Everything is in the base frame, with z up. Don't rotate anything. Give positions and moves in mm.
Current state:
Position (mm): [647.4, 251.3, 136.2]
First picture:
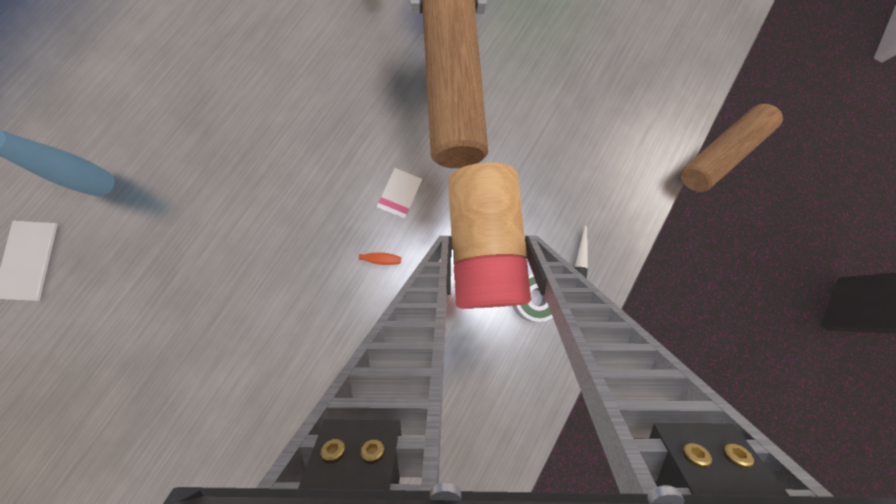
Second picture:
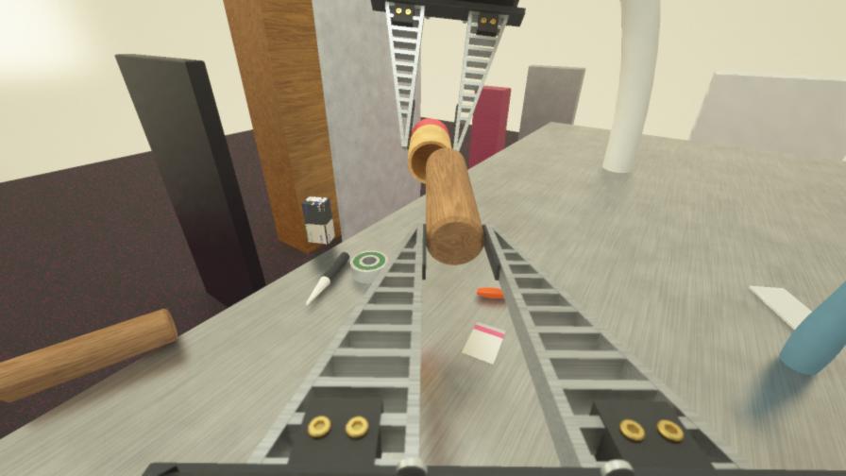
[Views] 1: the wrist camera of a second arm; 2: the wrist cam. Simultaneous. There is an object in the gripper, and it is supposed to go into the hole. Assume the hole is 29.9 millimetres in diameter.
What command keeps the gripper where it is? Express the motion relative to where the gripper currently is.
[0.0, 0.0, 0.0]
